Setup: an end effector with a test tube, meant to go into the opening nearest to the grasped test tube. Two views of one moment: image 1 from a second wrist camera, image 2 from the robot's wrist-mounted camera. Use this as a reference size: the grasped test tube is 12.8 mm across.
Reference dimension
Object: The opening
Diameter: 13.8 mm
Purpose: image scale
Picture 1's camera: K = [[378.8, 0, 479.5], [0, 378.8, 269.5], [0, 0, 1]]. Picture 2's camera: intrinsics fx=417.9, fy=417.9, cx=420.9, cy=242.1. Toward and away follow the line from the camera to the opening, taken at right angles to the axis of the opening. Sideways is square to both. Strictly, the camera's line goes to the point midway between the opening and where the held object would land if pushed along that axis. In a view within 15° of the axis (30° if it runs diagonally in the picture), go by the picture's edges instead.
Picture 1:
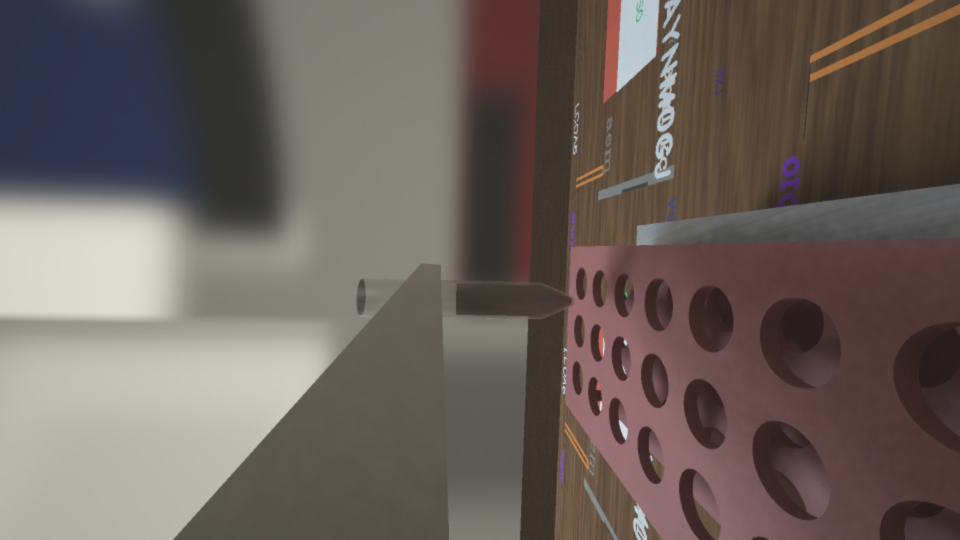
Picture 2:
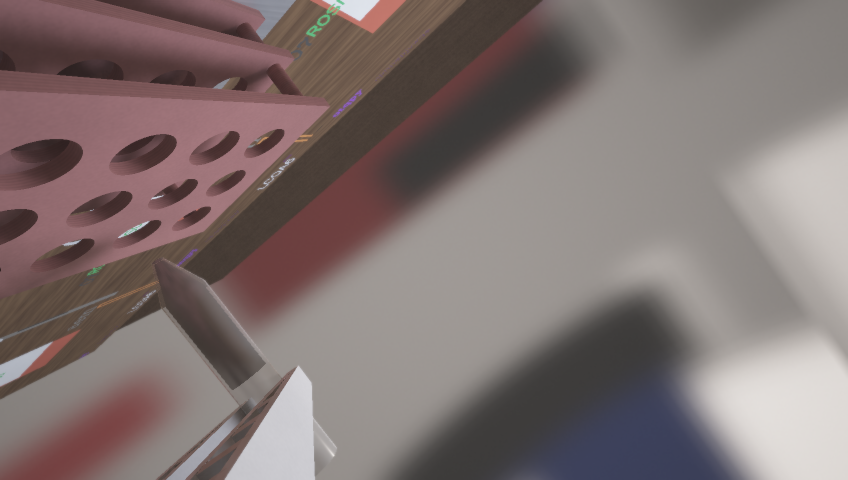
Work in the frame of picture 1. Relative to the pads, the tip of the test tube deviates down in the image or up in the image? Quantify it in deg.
Up, 2°

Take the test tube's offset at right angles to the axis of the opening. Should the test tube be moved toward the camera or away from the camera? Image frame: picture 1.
away from the camera

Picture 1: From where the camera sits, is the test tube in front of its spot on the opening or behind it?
in front

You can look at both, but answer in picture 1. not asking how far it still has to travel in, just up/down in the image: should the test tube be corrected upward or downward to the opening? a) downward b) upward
b

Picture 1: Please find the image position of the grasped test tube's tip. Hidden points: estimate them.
(572, 301)

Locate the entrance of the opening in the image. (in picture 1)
(599, 288)

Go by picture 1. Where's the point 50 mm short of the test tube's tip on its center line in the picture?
(430, 298)

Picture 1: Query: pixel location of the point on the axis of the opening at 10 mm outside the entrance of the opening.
(572, 288)

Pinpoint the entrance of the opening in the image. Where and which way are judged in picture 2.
(137, 234)

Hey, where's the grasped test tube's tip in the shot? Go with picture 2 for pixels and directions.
(157, 260)

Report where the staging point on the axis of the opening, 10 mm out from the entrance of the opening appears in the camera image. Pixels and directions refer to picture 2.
(159, 261)

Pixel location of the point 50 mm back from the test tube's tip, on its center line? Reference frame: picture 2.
(268, 400)

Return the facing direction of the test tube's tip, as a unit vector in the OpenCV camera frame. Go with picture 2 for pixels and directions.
[-0.60, -0.80, -0.06]

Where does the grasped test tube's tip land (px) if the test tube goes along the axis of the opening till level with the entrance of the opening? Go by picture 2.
(132, 229)

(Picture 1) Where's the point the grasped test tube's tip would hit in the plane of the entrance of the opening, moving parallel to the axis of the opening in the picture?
(603, 301)

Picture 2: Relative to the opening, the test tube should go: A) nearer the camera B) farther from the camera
B
